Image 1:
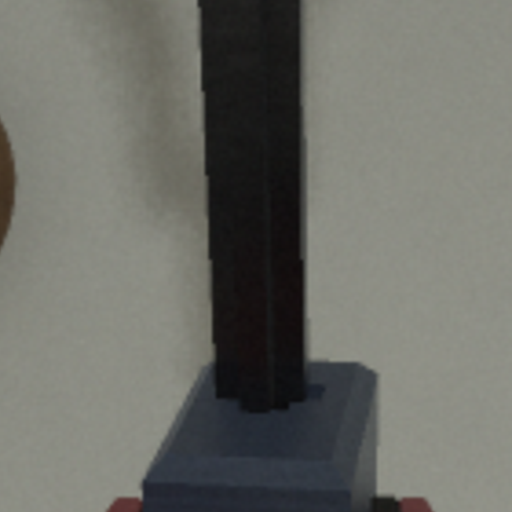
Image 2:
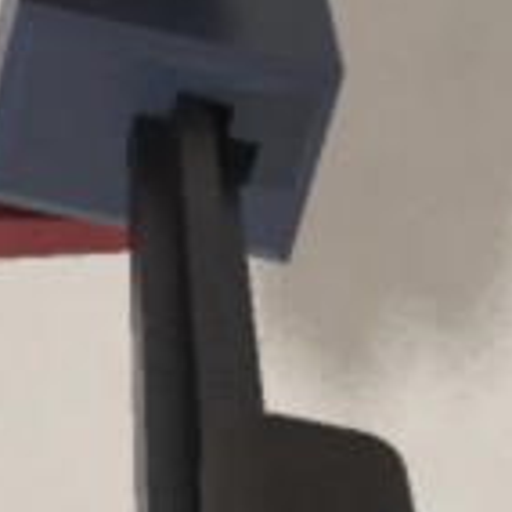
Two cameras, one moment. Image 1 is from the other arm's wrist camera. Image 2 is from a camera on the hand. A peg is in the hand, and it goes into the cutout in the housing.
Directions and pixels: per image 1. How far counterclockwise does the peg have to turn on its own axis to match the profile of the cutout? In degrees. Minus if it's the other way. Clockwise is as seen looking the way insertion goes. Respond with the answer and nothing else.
1

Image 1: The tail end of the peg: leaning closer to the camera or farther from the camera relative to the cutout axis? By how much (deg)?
0°

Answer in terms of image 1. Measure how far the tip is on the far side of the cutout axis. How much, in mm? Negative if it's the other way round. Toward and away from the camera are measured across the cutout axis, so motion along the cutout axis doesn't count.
-1
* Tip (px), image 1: [262, 395]
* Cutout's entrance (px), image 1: [273, 390]
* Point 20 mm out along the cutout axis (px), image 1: [268, 136]
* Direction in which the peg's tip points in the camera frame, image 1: [0.01, 0.87, 0.49]
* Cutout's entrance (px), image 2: [197, 153]
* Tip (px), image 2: [180, 140]
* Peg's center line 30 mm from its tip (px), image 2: [194, 351]
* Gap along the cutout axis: 0 mm
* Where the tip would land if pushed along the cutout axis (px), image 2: [180, 139]
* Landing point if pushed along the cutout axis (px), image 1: [262, 397]
